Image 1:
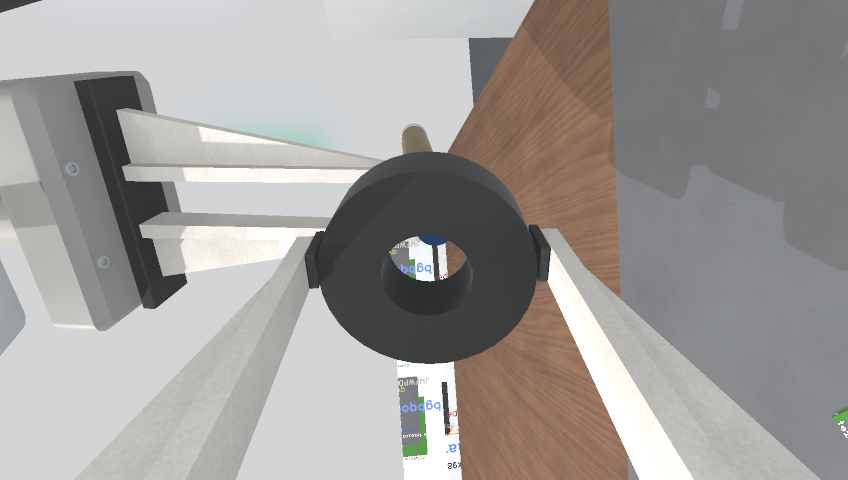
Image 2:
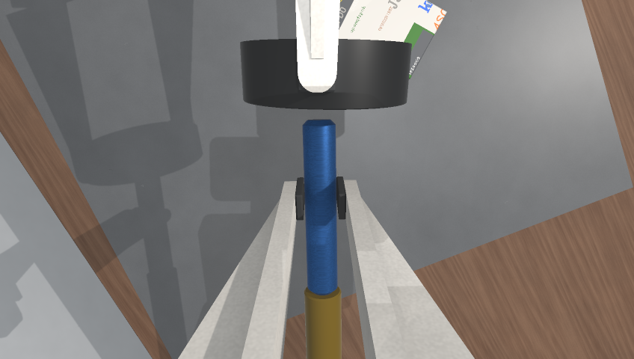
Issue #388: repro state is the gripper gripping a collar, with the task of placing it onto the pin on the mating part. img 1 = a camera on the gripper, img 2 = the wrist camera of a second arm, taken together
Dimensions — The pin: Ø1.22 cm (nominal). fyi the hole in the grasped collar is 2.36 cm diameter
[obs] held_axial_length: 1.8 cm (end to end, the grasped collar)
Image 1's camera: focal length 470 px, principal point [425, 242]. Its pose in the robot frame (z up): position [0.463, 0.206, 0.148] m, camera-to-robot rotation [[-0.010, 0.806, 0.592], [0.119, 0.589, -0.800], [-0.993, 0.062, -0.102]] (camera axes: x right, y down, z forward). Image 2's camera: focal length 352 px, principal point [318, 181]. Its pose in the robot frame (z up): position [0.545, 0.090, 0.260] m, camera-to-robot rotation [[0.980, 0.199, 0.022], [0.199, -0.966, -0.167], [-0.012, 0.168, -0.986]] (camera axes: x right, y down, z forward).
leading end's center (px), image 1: [428, 246]
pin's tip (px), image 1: [436, 229]
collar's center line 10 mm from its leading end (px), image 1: [427, 262]
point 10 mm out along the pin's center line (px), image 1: [439, 242]
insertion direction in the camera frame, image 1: [-0.07, -0.40, 0.91]
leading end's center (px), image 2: [324, 99]
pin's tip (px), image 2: [318, 119]
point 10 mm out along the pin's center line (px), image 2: [318, 91]
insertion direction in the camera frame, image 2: [0.02, 0.98, 0.22]
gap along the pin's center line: 7 mm
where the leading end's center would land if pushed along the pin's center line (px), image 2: [325, 119]
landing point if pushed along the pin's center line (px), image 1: [427, 237]
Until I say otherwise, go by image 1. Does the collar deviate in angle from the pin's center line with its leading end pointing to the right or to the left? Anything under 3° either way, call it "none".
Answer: right
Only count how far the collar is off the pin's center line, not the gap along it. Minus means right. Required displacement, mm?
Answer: -3 mm
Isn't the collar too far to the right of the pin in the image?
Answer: No
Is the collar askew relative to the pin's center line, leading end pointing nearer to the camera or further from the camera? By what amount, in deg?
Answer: 0.8° nearer
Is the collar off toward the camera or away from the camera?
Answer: away from the camera
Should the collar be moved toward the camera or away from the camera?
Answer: toward the camera
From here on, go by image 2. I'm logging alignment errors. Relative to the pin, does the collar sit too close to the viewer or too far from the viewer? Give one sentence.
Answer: It sits too close to the viewer.
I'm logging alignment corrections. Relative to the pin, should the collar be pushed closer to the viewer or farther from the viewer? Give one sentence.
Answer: It should be pushed farther from the viewer.
